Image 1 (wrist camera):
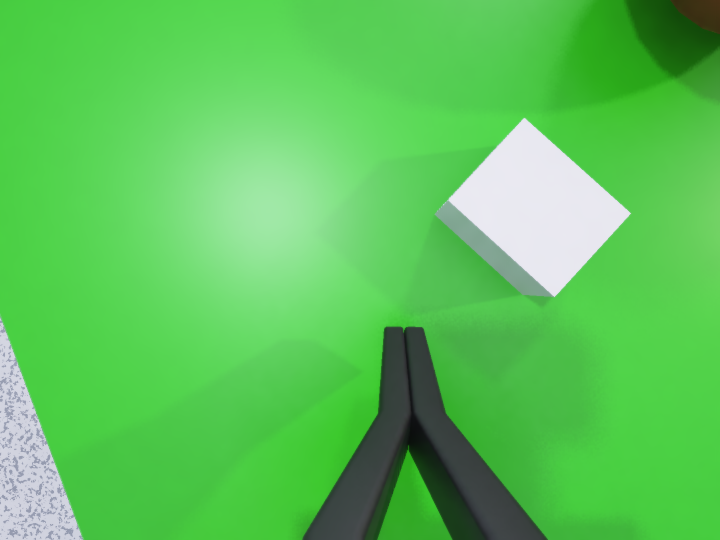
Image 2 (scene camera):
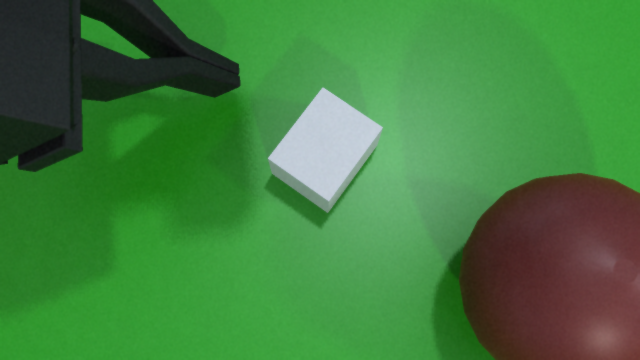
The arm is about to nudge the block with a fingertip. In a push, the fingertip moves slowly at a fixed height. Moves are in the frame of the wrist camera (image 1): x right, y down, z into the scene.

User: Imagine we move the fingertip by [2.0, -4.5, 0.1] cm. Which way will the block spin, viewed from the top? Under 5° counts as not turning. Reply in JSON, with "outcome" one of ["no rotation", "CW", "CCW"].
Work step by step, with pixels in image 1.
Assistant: The push goes from [402, 348] to [477, 176].
In image 1, it goes mostly up.
The center of mass is at [523, 213]. Projected to the push's height, it's at [527, 212].
The push's line passes left of the center of mass.
Pushing up, left of the center of mass, turns it clockwise.
Answer: {"outcome": "CW"}

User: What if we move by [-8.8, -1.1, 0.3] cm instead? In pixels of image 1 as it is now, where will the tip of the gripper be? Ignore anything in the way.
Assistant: [71, 306]

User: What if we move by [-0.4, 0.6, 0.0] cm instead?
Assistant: [387, 372]

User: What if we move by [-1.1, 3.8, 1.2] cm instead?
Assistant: [359, 472]

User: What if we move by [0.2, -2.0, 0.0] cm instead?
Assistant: [411, 272]
